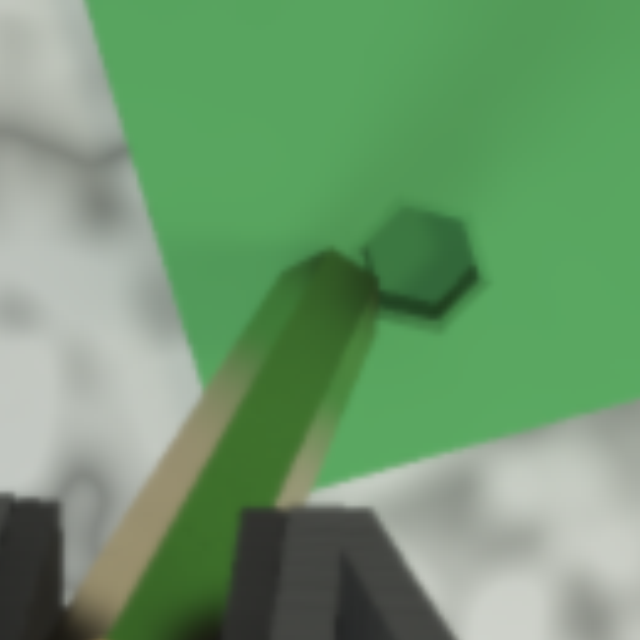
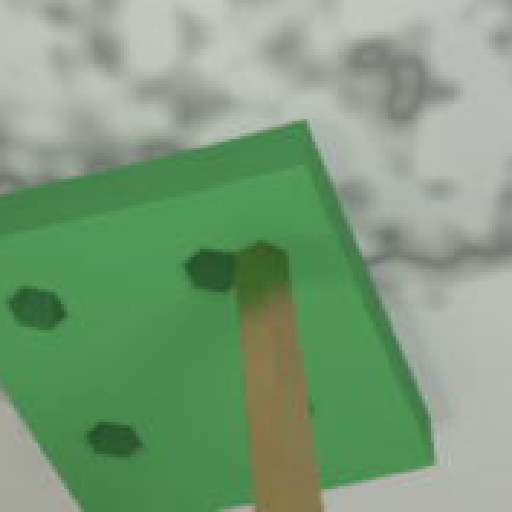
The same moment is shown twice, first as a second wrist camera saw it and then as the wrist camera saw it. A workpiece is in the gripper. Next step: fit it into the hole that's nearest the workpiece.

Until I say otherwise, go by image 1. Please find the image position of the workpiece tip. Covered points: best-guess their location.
(329, 300)

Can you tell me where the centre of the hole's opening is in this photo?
(420, 265)

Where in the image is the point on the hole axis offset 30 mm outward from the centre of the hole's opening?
(424, 331)

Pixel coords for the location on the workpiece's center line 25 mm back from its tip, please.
(282, 391)

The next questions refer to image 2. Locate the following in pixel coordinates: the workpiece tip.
(260, 262)

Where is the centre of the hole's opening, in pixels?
(214, 274)

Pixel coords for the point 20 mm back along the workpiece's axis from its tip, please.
(270, 349)

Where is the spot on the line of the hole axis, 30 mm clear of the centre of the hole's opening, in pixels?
(200, 425)

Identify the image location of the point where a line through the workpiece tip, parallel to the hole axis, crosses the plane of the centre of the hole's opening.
(260, 259)

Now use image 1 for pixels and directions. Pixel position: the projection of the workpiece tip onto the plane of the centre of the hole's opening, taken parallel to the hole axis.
(330, 299)

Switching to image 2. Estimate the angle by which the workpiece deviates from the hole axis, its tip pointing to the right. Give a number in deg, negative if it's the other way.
-5

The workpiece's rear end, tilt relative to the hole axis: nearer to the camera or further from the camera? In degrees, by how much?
5 degrees nearer

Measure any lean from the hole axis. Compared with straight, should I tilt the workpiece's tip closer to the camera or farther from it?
Closer to the camera.

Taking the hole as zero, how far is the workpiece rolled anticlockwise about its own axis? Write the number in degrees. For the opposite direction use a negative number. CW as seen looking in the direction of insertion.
-19

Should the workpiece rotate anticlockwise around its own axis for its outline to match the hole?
yes

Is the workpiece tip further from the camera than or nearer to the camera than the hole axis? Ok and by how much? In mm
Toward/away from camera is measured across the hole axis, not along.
3.3 mm nearer

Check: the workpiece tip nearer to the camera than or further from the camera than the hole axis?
nearer

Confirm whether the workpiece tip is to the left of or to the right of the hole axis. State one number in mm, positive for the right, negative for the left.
6.2

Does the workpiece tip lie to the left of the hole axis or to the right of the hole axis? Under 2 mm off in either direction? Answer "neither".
right
